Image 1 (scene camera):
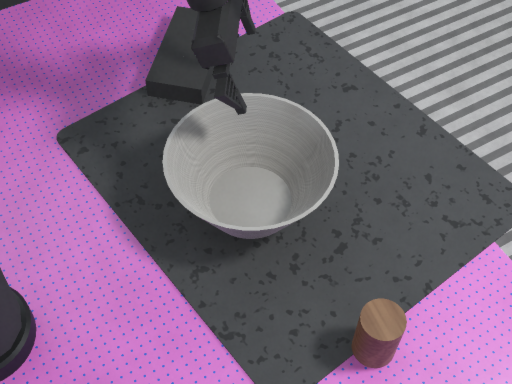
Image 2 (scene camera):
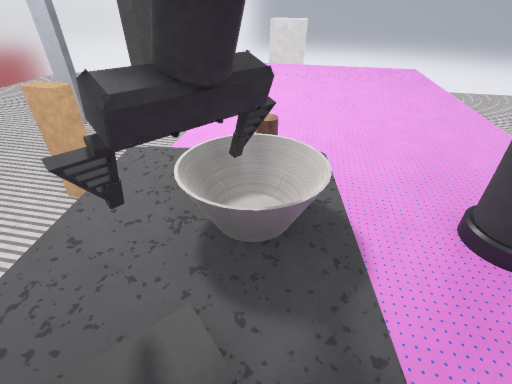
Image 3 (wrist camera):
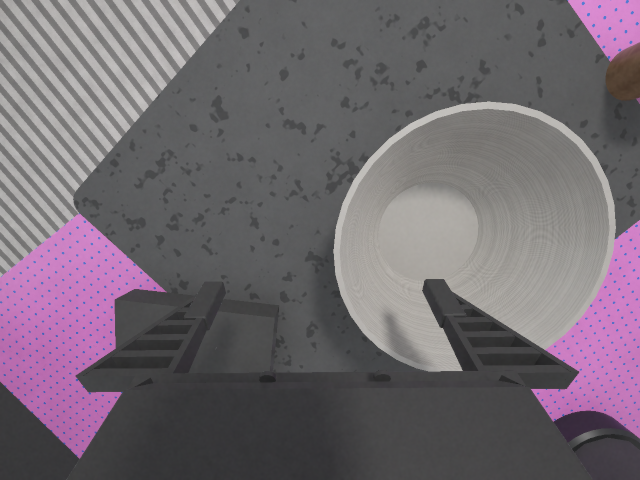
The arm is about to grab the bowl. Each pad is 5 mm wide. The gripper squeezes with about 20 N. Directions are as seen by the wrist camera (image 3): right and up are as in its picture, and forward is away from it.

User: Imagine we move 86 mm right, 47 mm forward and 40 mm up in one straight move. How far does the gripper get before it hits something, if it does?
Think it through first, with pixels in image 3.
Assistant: Path of the gripper's tip: (323, 286) to (450, 214)
Height above the table: 96 mm to 42 mm
After 68 mm, a finger hits the bowl at (333, 251).
Answer: About 68 mm
